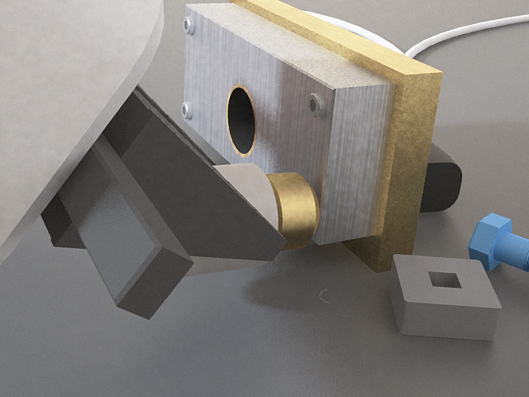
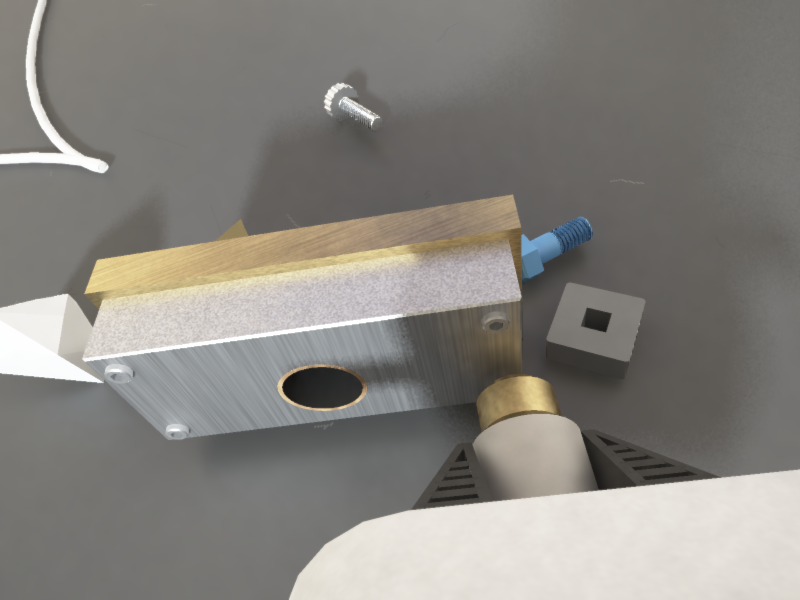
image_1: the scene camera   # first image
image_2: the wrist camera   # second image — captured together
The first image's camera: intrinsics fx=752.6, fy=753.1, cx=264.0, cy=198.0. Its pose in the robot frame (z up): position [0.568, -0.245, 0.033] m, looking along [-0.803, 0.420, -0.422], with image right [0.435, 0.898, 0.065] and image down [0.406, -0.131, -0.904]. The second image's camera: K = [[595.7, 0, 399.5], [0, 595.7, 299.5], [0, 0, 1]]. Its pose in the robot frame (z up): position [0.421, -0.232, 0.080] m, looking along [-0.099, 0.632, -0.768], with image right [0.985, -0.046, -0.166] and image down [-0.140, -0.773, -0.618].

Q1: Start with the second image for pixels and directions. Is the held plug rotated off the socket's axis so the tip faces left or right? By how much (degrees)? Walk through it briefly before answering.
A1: Tip at [513, 389]
20 mm back along its center line: [532, 469]
If it were straight, that would be at [528, 472]
The difference has a component of 2.5 px right
At about 4.79 px/mm, that's 2.5 / 4.79 = 0.5 mm
Its rear end leans asin(0.5 / 20) = 1° that way, so its tip points left
Answer: left, 1°
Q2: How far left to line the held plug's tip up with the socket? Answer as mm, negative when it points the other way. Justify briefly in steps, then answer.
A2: Tip at [513, 389], socket at [322, 388]
Gap along the axis ≈ 2.6 mm
Pushed straight in, it lands at [511, 380]
Its miss has a component of 188.6 px right
Scale that way ≈ 4.28 px/mm
Offset = 188.6 / 4.28 = 44.1 mm
Answer: +44.1
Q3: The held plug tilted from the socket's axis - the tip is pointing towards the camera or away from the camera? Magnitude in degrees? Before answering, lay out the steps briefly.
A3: Tip at [513, 389]
20 mm back along its center line: [532, 469]
If it were straight, that would be at [528, 472]
The difference has a component of 2.8 px towards the camera
At about 2.01 px/mm, that's 2.8 / 2.01 = 1.4 mm
Its rear end leans asin(1.4 / 20) = 4° that way, so its tip points away from the camera
Answer: away, 4°
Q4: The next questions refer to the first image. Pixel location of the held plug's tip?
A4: [305, 209]
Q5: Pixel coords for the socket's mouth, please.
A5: [240, 120]
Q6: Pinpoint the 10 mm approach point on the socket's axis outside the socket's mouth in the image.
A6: [207, 124]
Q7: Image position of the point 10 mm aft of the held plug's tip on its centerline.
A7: [268, 213]
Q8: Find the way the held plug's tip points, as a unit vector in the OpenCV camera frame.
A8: [0.88, -0.09, 0.47]
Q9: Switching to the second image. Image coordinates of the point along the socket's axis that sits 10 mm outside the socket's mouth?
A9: [321, 427]
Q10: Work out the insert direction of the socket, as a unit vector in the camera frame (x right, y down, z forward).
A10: [-0.05, -0.77, 0.63]
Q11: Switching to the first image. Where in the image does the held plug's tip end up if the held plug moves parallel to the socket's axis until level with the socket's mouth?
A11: [314, 207]
